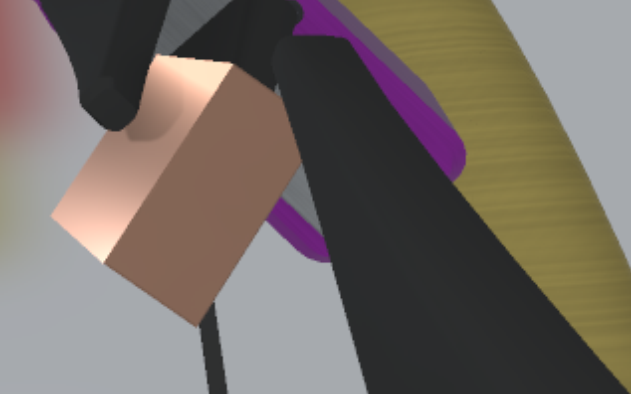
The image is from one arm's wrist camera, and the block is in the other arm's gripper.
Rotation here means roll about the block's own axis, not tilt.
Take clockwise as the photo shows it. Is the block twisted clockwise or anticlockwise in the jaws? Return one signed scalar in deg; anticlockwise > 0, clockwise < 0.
8
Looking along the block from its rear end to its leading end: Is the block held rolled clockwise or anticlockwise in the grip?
Clockwise
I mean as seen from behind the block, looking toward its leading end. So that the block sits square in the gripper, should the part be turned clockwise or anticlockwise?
Anticlockwise
